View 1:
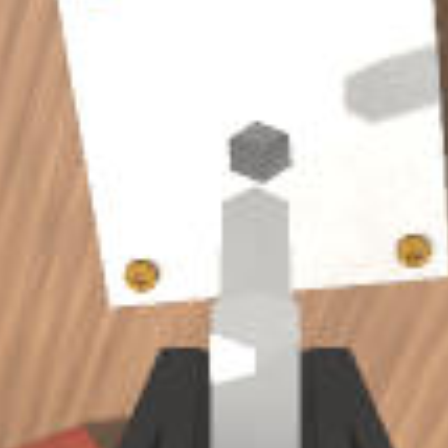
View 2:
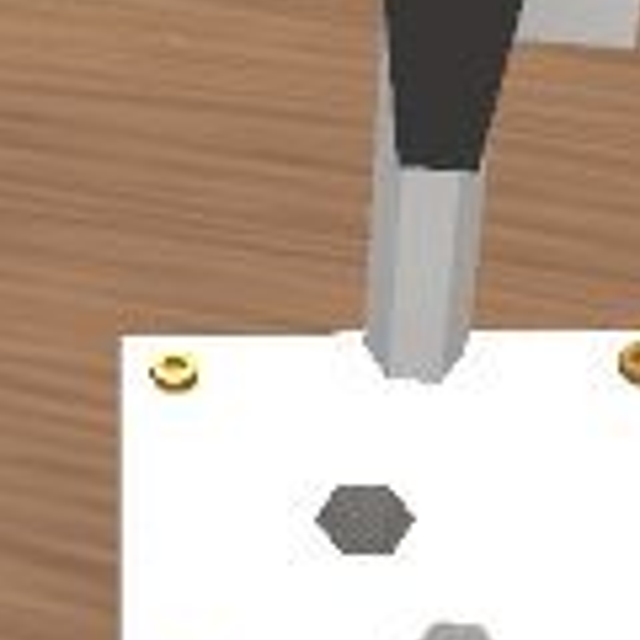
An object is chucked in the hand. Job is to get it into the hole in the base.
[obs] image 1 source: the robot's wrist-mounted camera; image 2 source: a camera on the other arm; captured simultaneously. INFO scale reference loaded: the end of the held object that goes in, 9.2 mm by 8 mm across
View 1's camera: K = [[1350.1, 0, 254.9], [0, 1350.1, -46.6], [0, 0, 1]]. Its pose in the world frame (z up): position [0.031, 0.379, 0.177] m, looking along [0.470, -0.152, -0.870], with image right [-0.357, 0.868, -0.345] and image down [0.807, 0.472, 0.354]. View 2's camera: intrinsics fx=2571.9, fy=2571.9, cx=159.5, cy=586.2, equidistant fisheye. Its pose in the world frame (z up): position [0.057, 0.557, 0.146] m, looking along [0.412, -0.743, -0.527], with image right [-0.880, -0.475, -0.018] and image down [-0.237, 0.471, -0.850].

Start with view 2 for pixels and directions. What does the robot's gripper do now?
Twist the object 6° counterclockwise, as seen from its rear end. Shift the object 3.4 mm left and 0.6 mm toward the camera. Then guide it straight in.
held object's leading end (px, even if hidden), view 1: [255, 216]
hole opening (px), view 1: [259, 152]
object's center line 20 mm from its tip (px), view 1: [255, 312]
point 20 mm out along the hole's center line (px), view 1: [259, 228]
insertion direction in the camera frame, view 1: [0.00, -0.34, 0.94]
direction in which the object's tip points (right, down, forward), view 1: [0.00, -0.34, 0.94]
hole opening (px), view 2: [364, 518]
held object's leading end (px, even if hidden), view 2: [414, 353]
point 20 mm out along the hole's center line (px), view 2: [375, 375]
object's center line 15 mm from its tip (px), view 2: [424, 232]
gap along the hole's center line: 22.6 mm
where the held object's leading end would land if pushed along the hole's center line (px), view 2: [400, 516]
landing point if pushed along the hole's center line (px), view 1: [255, 130]
